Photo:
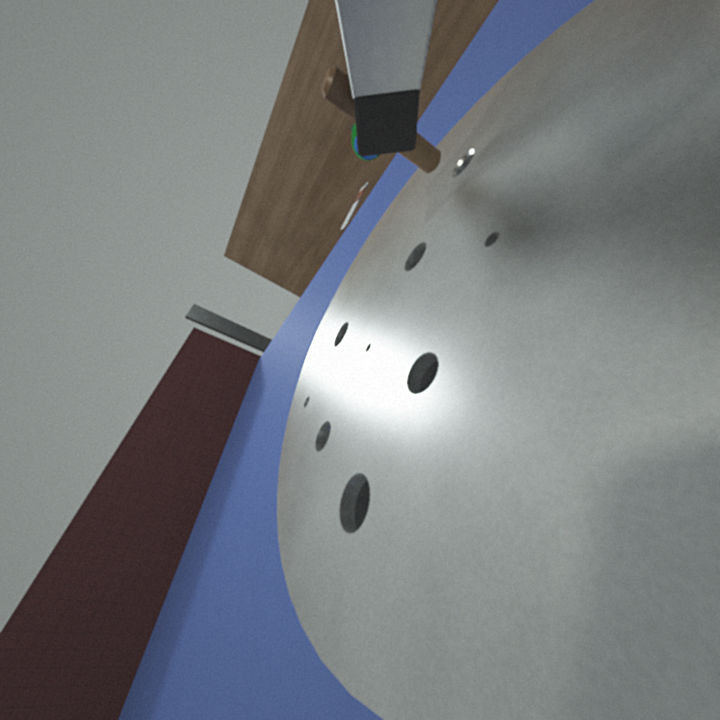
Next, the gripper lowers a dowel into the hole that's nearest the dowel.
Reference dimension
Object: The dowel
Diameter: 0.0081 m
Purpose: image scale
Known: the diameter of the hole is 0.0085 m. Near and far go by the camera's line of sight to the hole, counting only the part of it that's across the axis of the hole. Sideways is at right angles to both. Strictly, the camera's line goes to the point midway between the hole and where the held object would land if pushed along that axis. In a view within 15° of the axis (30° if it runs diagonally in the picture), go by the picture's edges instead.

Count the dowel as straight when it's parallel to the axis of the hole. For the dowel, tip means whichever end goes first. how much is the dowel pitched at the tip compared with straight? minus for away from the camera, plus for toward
-12°

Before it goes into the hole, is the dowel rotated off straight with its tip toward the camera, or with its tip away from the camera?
It's rotated with its tip away from the camera.

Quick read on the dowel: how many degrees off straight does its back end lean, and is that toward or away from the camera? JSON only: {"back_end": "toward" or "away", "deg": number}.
{"back_end": "toward", "deg": 12}

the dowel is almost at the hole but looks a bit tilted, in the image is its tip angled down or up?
its tip is angled up.

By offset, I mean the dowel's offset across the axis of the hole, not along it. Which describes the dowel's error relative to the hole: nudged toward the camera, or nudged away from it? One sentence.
It's nudged away from the camera.

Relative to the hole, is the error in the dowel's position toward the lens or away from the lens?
Away from the lens

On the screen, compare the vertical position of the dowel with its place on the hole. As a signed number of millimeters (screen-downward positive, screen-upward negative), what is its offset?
+5.9 mm

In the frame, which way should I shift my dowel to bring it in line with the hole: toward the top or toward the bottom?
top
